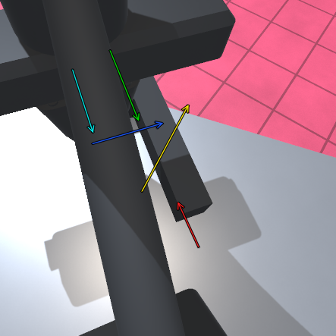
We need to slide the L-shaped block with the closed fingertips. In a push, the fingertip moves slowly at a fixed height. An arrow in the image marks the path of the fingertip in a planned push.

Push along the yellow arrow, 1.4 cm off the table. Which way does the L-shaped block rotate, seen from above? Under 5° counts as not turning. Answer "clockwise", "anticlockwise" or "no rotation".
anticlockwise
